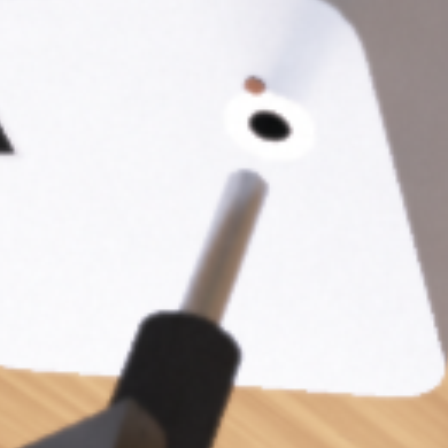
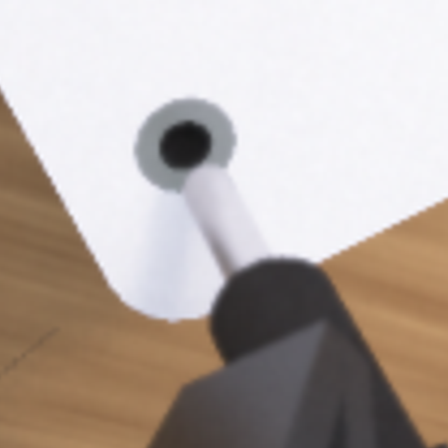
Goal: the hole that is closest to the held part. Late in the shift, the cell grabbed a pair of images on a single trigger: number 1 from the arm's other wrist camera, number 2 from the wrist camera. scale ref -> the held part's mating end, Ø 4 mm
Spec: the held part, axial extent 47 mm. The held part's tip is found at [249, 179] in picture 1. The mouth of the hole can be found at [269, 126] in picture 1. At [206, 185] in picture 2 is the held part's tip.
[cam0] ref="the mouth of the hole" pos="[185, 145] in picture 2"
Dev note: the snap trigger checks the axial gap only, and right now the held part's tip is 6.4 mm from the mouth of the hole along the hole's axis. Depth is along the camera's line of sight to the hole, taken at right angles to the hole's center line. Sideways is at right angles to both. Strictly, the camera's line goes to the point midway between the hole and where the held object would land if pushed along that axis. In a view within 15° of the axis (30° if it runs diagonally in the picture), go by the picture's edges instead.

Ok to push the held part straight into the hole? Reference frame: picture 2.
Yes. It's lined up and straight, so slide it straight in.
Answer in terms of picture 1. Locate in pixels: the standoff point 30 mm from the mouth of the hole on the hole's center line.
[170, 400]
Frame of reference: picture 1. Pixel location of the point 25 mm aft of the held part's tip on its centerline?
[164, 413]
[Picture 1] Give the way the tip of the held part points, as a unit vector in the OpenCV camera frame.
[0.31, -0.86, 0.40]
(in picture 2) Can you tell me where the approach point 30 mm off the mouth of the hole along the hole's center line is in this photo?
[296, 358]
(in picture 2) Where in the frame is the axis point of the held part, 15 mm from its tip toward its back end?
[260, 289]
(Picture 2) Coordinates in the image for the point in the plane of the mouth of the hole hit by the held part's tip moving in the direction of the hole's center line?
[185, 145]
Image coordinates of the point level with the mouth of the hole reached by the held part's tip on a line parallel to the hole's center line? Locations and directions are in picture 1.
[269, 126]
